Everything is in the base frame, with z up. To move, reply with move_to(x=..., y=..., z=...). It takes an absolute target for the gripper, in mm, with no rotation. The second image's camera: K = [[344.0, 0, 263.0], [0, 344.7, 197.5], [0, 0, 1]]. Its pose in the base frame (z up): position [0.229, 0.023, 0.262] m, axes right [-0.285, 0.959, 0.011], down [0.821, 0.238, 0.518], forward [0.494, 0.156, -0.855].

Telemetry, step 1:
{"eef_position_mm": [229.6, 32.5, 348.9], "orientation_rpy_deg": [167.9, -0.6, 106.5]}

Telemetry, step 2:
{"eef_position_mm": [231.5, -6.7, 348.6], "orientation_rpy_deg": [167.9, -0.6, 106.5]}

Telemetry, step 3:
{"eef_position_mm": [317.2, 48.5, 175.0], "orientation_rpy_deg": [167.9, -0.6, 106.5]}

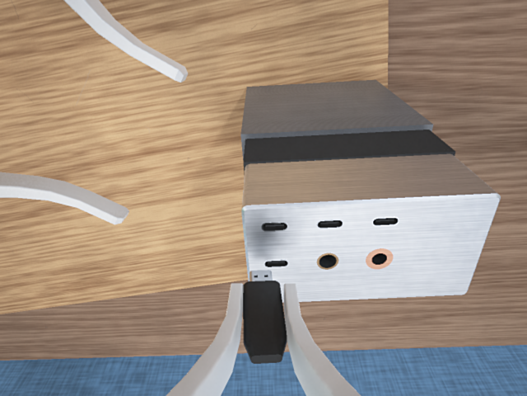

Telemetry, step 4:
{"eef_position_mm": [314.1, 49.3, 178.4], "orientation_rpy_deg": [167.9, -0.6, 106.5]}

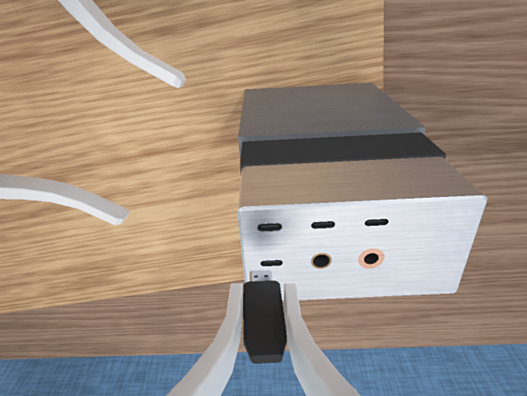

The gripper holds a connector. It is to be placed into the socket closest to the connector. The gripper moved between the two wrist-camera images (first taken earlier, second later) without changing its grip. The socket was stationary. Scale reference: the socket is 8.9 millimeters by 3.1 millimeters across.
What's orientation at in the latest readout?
[167.9, -0.6, 106.5]
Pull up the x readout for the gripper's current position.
314.1 mm
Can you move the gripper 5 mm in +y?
move_to(x=314.1, y=54.3, z=178.4)
